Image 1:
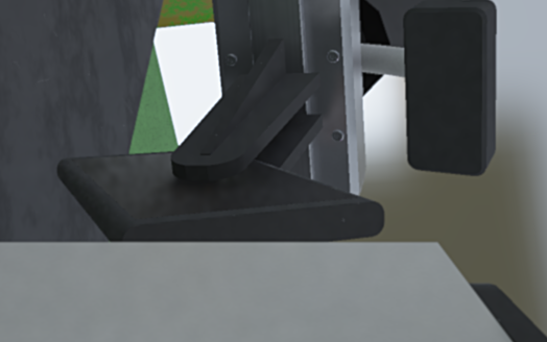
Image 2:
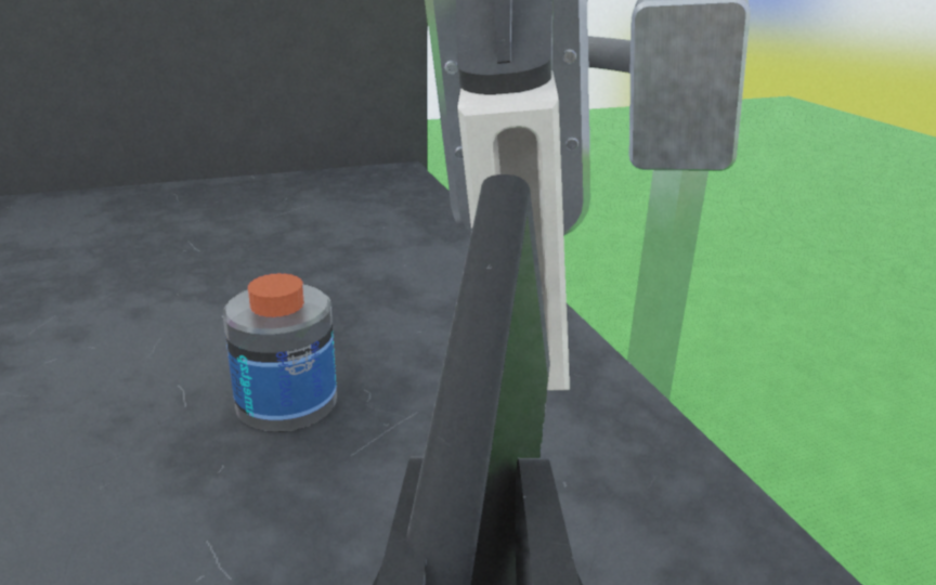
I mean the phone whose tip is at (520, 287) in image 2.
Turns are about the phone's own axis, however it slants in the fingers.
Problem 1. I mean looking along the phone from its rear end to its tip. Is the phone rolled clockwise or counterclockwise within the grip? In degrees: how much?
8 deg counterclockwise

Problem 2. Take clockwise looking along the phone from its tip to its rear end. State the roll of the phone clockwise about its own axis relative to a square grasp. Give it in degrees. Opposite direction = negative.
8

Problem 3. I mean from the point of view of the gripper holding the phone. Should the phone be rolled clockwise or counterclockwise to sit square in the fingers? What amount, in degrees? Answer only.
8 deg clockwise

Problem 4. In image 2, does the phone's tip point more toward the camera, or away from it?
away
